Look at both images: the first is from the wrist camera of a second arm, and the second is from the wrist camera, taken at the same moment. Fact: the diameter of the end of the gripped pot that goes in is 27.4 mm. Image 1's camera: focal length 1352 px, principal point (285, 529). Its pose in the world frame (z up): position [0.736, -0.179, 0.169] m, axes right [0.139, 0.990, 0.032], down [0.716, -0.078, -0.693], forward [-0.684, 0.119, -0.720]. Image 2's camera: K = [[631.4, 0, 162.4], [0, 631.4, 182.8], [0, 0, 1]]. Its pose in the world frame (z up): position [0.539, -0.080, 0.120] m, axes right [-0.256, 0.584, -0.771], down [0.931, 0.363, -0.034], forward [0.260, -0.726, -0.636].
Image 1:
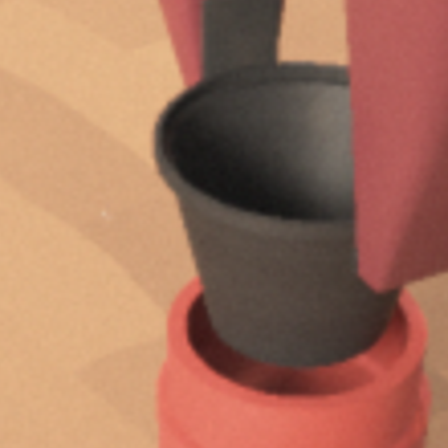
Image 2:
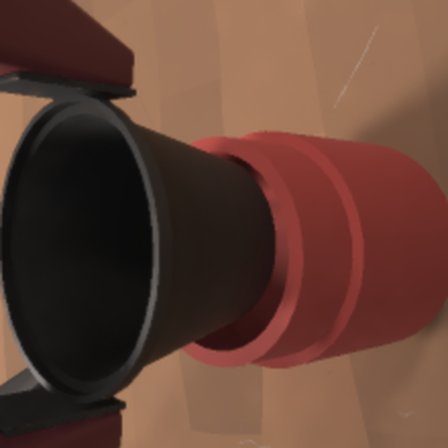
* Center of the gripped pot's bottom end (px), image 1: (299, 310)
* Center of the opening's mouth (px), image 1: (297, 324)
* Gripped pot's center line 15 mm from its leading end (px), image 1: (304, 225)
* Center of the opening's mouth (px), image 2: (211, 250)
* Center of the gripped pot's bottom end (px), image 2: (213, 239)
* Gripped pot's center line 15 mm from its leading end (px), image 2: (142, 242)
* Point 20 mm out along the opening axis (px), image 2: (115, 254)
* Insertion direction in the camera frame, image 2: [0.77, 0.03, 0.64]
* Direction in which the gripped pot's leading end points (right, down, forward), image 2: [0.77, 0.03, 0.64]
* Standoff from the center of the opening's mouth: 0.9 mm
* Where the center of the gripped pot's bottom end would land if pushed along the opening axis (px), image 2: (217, 239)
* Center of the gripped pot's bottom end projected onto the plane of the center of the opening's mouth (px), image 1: (299, 315)

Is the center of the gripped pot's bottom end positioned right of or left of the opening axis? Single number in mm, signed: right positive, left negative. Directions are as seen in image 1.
0.2

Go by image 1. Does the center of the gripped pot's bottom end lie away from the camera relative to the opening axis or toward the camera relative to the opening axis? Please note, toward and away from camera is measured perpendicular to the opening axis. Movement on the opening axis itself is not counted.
Away

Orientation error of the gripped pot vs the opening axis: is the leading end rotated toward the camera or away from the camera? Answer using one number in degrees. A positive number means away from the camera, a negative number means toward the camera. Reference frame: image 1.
0

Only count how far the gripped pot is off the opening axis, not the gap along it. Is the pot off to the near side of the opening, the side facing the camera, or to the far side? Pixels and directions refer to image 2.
near

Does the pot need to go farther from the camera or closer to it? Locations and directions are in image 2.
Farther from the camera, by 1.6 mm.
